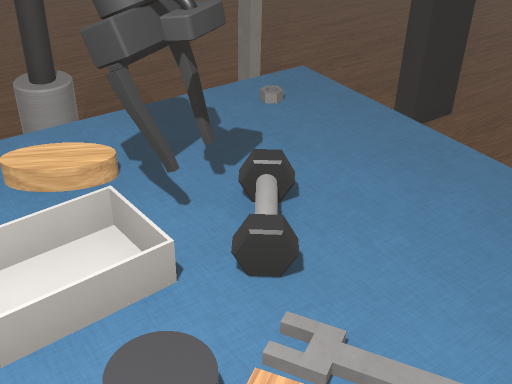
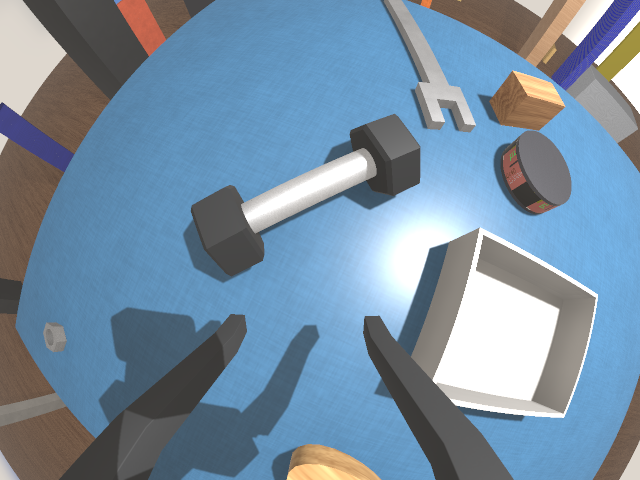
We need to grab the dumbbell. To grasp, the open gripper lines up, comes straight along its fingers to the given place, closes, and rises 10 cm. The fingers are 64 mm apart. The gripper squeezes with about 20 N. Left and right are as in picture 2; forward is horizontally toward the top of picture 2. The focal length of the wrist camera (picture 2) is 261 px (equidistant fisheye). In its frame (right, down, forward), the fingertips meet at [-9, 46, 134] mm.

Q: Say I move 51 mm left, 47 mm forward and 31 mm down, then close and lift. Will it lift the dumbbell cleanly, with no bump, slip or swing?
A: No
